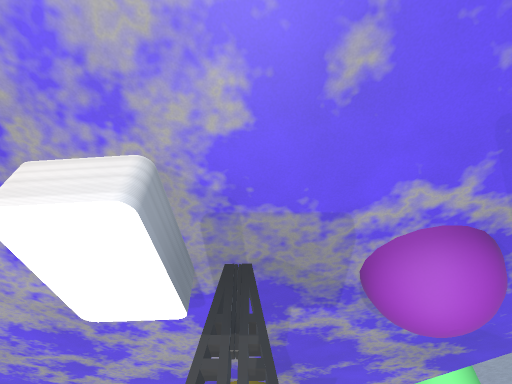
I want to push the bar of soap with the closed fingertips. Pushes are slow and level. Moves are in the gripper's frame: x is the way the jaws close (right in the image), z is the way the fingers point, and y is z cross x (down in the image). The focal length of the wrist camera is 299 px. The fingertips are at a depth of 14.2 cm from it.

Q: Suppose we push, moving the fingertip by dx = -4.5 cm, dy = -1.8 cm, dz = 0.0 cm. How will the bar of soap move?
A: It slides along with almost no turn.

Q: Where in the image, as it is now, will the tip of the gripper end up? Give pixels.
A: [132, 247]

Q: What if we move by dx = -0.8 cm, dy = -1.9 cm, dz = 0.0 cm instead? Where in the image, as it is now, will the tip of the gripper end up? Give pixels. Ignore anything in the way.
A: [216, 244]

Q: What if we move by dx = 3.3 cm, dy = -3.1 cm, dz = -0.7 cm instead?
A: [318, 237]

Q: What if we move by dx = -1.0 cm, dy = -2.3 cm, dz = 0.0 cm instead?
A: [211, 239]

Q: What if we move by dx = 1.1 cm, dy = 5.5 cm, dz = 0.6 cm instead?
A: [262, 310]

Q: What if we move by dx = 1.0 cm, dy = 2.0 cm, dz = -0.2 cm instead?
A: [260, 294]
